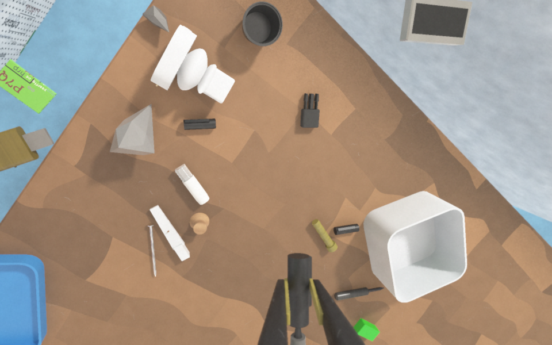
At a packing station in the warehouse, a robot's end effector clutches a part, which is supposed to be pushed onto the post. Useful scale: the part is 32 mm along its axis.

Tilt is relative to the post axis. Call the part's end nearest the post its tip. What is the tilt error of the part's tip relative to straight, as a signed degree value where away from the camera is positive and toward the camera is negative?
-7°
